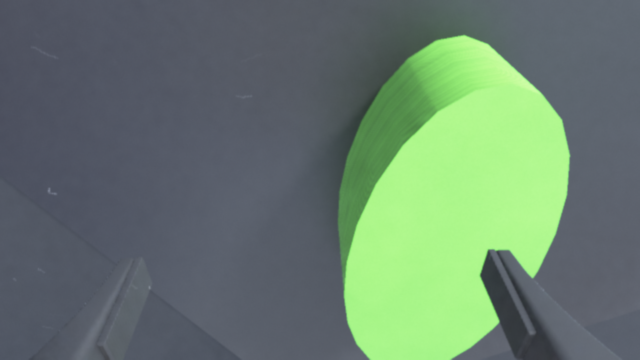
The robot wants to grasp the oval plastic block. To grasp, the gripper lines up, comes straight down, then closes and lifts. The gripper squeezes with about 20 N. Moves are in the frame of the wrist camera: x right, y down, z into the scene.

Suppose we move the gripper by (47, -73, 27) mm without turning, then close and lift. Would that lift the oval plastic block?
No.

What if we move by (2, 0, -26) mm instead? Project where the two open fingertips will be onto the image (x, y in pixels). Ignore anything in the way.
(107, 296) and (540, 285)
